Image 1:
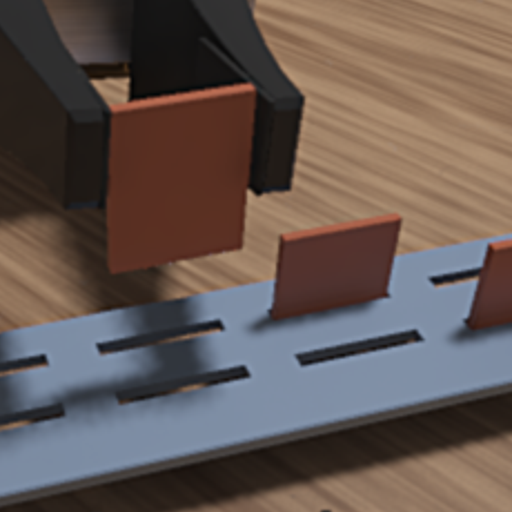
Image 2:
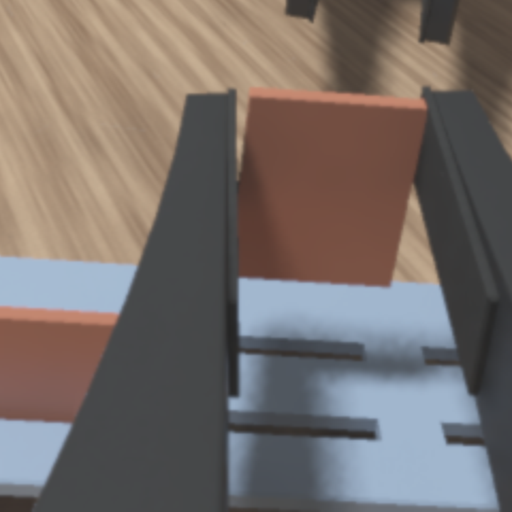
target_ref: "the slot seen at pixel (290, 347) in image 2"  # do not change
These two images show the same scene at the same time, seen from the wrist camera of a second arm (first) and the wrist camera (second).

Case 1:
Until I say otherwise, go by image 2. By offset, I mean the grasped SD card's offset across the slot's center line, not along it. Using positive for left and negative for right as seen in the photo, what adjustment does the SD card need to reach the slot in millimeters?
+1 mm
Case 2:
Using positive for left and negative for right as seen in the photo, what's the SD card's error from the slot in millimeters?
-1 mm
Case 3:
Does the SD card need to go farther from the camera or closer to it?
Farther from the camera, by 8 mm.
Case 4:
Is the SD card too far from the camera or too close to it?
Too close to the camera, by 8 mm.
